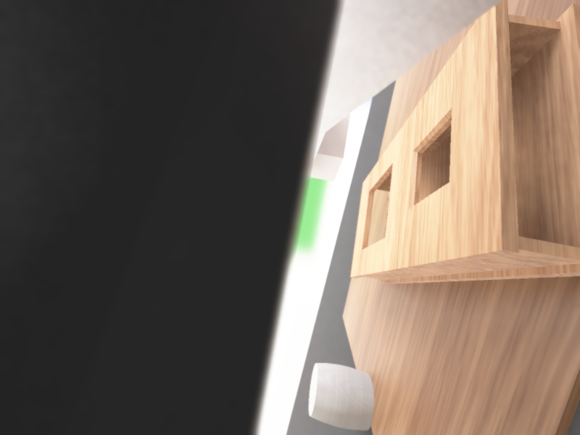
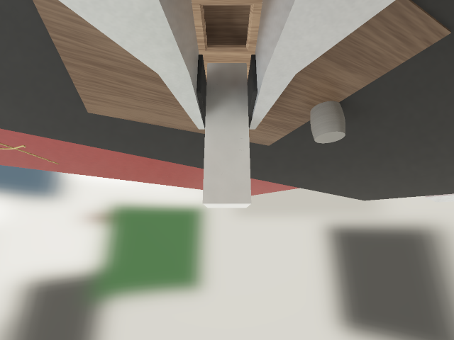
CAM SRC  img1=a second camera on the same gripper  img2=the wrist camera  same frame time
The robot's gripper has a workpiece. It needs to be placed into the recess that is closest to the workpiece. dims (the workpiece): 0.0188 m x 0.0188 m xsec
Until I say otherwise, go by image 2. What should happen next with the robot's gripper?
It's lined up and straight, so slide it straight in.
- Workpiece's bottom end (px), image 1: [342, 148]
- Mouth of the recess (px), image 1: [427, 163]
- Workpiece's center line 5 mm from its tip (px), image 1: [329, 146]
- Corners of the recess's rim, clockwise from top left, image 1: [449, 114], [446, 180], [410, 205], [414, 152]
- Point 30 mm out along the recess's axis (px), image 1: [347, 149]
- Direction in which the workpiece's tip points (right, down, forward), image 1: [0.98, 0.19, -0.05]
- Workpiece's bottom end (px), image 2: [227, 77]
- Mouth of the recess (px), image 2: [226, 30]
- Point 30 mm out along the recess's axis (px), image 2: [226, 73]
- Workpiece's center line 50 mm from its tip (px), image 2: [227, 168]
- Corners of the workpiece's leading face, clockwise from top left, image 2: [207, 62], [246, 62], [243, 89], [210, 89]
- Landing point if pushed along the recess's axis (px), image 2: [227, 30]
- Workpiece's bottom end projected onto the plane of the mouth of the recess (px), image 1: [428, 163]
